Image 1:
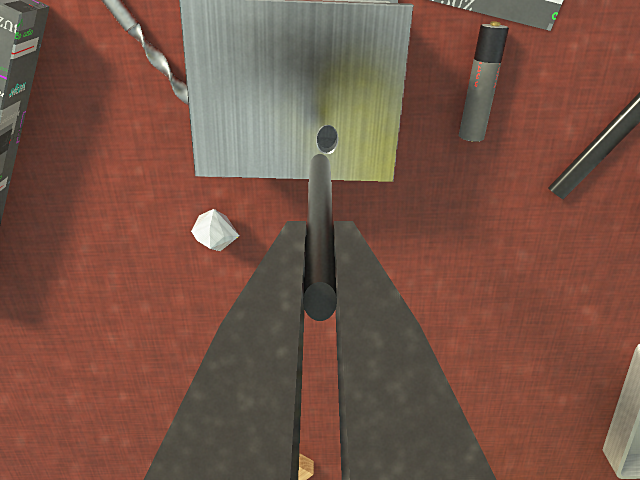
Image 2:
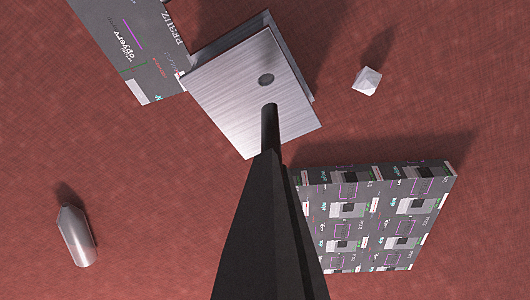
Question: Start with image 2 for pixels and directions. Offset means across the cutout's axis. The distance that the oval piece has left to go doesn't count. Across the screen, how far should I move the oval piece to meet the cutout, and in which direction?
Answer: 1.3 mm to the left
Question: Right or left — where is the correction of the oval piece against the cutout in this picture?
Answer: Left
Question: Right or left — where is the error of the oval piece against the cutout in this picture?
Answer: Right
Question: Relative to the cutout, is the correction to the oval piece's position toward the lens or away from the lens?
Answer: Toward the lens
